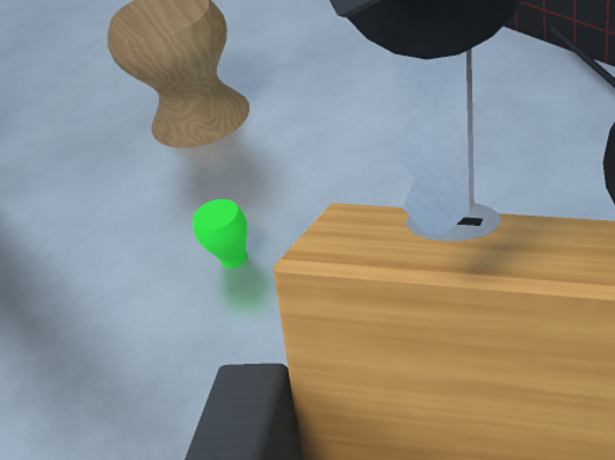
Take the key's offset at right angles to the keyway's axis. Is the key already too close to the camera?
Yes
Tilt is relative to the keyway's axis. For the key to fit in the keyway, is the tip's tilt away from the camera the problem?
No
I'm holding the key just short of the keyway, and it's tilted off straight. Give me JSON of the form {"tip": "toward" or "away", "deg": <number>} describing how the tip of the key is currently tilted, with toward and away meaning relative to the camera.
{"tip": "toward", "deg": 5}
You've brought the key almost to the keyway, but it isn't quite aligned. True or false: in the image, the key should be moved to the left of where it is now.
False
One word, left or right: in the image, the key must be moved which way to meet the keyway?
right
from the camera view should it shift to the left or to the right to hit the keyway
to the right
